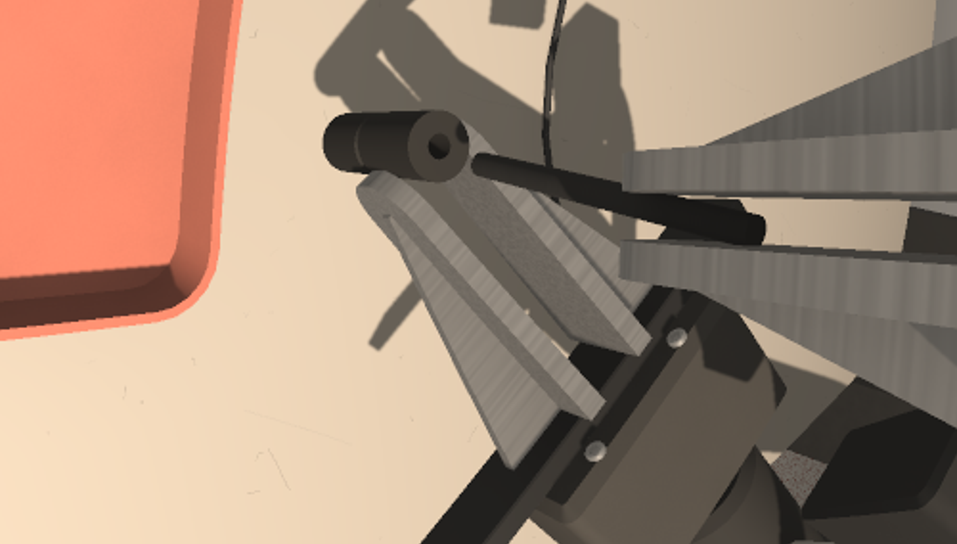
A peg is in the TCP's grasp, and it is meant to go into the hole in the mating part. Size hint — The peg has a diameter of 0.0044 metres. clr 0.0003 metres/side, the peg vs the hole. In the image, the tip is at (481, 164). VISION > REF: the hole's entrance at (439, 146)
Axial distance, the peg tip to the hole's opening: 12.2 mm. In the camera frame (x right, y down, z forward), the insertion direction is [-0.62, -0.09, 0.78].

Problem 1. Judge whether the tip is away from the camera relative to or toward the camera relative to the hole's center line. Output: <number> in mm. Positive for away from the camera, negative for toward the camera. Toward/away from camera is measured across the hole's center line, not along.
1.3
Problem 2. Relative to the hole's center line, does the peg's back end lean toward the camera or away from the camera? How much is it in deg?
0°
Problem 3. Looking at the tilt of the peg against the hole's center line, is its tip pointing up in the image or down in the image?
Up
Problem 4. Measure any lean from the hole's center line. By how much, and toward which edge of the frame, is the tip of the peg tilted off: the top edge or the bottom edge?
5° toward the top edge
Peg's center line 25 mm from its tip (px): (575, 187)
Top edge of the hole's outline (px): (440, 133)
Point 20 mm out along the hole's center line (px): (502, 149)
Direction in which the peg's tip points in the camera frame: [-0.61, -0.19, 0.77]
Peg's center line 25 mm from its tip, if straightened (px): (576, 171)
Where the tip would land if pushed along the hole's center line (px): (444, 161)
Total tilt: 5°
